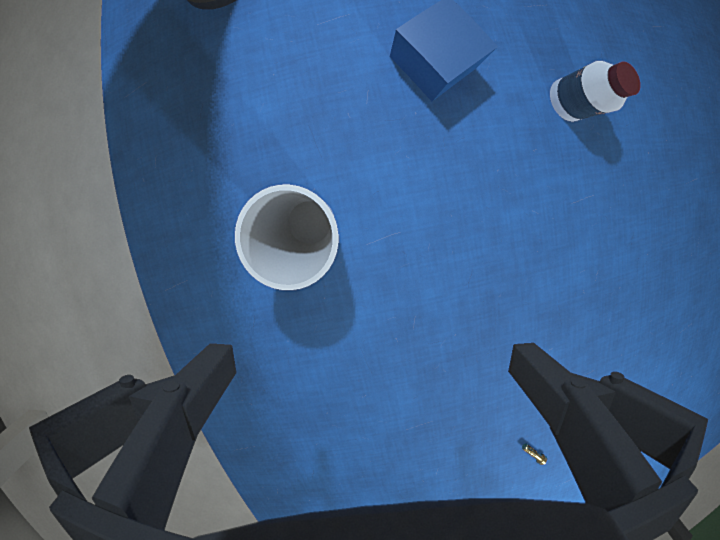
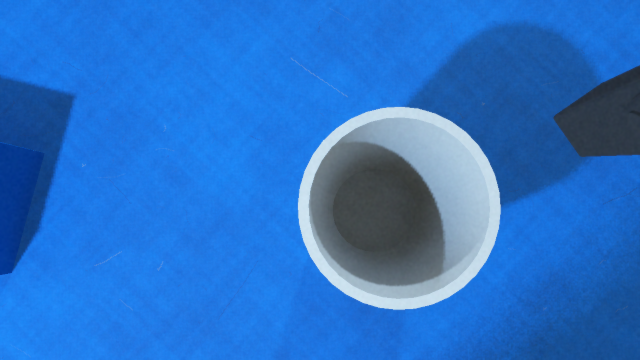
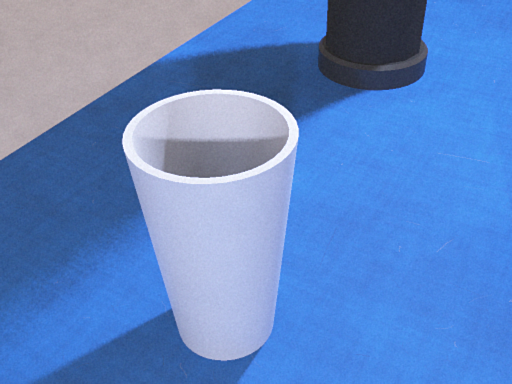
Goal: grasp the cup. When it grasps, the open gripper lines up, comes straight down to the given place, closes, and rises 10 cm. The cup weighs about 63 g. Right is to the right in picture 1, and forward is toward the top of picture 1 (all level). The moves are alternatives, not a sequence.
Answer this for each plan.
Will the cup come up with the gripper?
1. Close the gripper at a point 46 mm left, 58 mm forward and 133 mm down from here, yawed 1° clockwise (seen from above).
No
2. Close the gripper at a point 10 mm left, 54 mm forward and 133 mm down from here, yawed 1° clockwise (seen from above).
No
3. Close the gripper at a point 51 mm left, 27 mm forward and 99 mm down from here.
No
